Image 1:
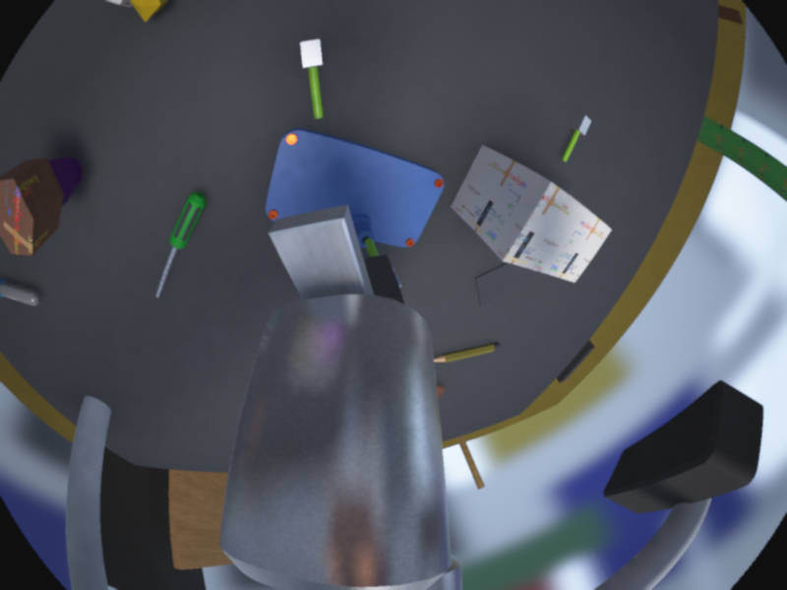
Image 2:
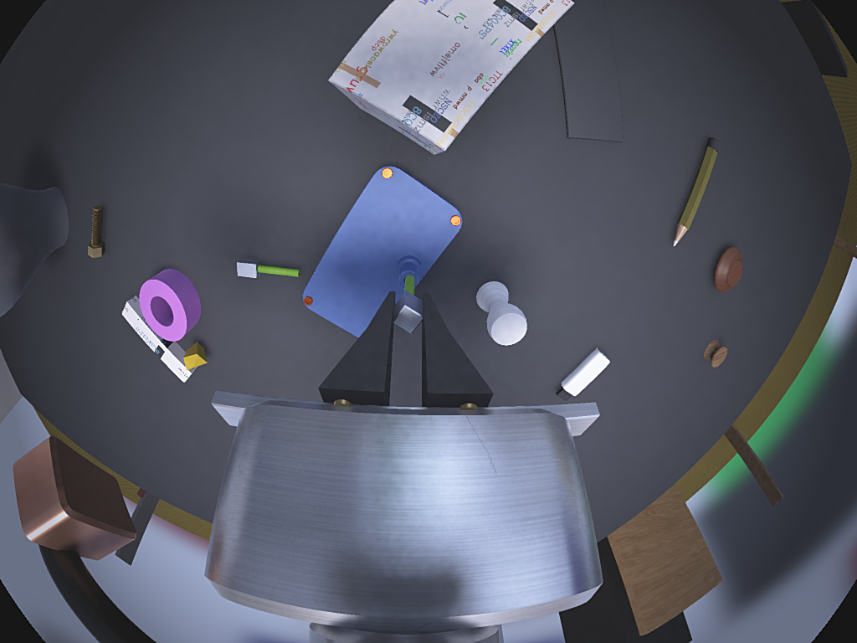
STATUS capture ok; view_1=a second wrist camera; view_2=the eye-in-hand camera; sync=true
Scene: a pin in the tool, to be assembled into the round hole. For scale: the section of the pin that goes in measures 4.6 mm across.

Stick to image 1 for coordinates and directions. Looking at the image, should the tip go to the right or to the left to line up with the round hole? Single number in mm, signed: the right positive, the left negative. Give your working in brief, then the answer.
Tip at (368, 241), round hole at (366, 240)
Gap along the axis ≈ 1.4 mm
Pushed straight in, it lands at (368, 240)
Its miss has a component of 2.2 px to the right
Scale that way ≈ 1.78 px/mm
Offset = 2.2 / 1.78 = 1.2 mm
=> -1.2
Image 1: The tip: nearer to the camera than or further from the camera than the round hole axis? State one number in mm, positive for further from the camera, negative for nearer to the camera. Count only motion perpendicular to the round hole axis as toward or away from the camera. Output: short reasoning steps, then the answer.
Image 1: tip at (368, 241), round hole at (366, 240)
Image 2: tip at (409, 279), round hole at (408, 280)
Let g be the gap along the axis, d the offset away from image 1's camera, and s the offset to the right in image 1
s ≈ 1.2 mm
In image 1 it looks 1.3 mm out along the axis: 0.54 g + 0.84 d - 0.01 s = 1.3
In image 2 it looks 0.6 mm across the axis (right is positive): 1.0 d - 0.09 s = 0.6
Solving: g = 1.3 mm, d = 0.7 mm
=> 0.7
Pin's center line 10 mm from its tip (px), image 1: (372, 251)
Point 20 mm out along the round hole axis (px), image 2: (407, 296)
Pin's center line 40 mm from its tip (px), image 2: (408, 316)
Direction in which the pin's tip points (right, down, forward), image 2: [-0.04, -0.49, 0.87]
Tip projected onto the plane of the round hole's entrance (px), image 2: (409, 278)
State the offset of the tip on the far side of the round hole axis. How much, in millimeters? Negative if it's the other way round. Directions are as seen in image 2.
-1.3
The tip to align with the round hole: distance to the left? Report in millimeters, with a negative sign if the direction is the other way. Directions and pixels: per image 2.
0.6
